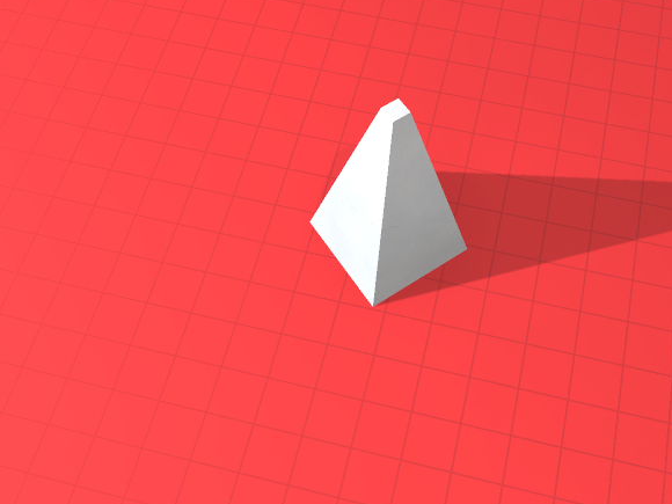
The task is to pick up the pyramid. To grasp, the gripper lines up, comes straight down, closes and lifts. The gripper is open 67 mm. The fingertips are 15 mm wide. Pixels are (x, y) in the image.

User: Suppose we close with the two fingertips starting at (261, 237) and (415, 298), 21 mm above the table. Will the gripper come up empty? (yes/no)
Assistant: yes
